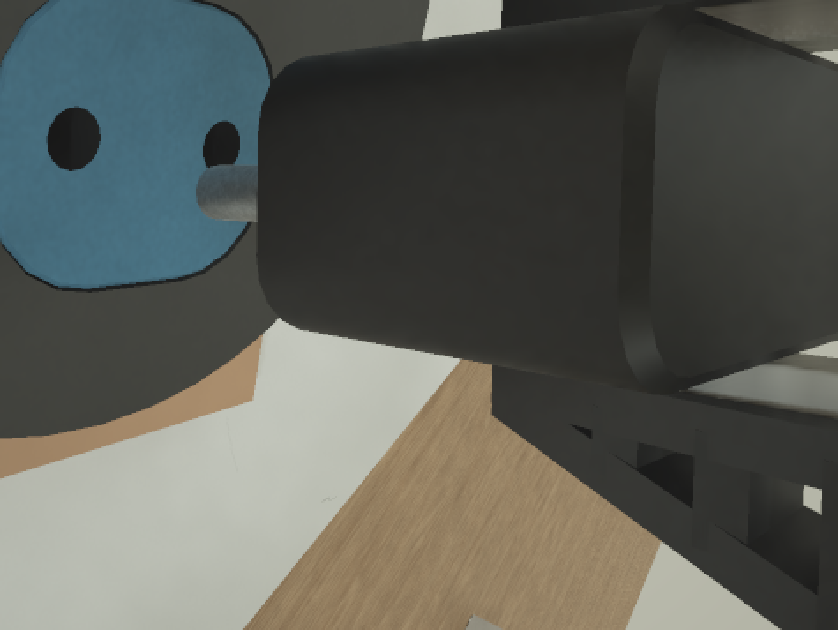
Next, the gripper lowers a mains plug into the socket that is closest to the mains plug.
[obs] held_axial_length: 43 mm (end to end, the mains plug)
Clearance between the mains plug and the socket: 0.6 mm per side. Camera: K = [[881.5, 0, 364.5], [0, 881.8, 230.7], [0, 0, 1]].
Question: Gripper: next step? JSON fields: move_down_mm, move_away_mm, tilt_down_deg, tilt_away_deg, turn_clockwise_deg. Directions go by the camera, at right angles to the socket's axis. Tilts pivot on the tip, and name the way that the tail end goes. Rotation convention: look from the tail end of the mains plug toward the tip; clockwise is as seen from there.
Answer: {"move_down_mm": -1.3, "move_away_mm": -2.1, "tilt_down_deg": 9, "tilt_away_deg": 13, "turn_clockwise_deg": 0}

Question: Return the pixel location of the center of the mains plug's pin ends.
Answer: (302, 194)

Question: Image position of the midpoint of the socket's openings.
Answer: (155, 143)

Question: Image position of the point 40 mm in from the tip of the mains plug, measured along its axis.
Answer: (767, 203)

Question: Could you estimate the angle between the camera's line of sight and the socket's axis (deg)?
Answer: 43.8 deg

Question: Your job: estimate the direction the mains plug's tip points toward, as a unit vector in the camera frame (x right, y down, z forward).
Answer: [-0.71, -0.04, 0.70]

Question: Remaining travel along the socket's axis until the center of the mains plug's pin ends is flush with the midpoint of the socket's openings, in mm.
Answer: 17 mm

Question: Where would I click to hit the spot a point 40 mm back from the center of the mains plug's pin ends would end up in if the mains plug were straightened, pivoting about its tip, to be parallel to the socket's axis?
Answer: (785, 314)

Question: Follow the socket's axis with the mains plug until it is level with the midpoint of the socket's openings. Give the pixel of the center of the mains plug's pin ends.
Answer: (167, 160)

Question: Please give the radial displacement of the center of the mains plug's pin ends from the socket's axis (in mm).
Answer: 3 mm

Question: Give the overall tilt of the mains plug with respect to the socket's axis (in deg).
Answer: 15.5 deg
